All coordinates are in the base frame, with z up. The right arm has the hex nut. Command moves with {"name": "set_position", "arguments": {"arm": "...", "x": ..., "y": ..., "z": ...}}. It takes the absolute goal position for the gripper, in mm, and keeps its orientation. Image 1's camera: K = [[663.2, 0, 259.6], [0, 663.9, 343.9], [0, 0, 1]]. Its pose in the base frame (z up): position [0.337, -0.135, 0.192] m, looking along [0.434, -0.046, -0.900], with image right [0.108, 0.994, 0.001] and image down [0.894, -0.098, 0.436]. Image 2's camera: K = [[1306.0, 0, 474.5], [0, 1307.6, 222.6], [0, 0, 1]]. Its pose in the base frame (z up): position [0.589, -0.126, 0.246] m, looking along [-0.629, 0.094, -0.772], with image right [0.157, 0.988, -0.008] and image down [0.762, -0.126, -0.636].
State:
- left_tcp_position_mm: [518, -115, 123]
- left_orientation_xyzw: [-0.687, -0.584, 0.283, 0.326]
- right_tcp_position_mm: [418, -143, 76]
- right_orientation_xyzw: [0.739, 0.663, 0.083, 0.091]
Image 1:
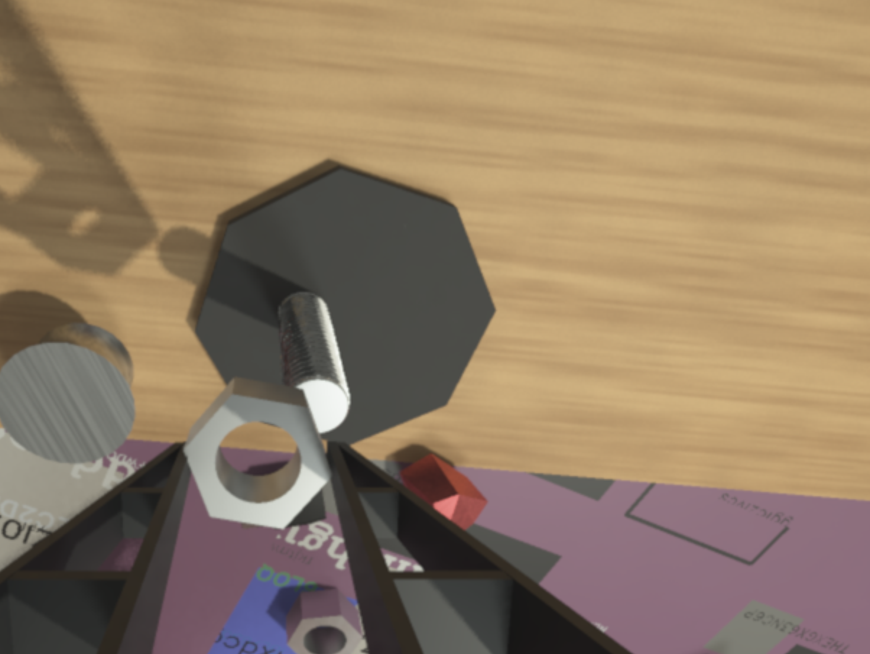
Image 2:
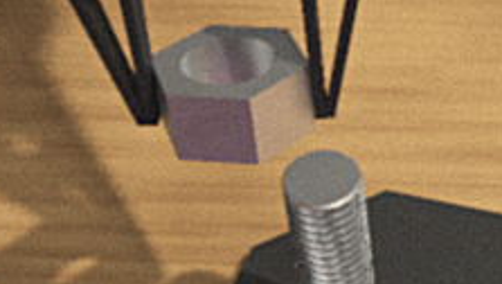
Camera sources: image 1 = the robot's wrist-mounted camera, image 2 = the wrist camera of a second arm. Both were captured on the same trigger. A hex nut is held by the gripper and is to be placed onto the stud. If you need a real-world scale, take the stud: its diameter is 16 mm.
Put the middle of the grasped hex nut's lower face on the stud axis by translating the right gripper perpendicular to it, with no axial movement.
{"name": "set_position", "arguments": {"arm": "right", "x": 420, "y": -129, "z": 76}}
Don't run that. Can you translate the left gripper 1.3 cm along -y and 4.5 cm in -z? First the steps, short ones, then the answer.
Now at [518, -115, 123]
Move by [0, -13, -45]
x: 518 + 0 = 518
y: -115 - 13 = -128
z: 123 - 45 = 78
=> {"name": "set_position", "arguments": {"arm": "left", "x": 518, "y": -128, "z": 78}}
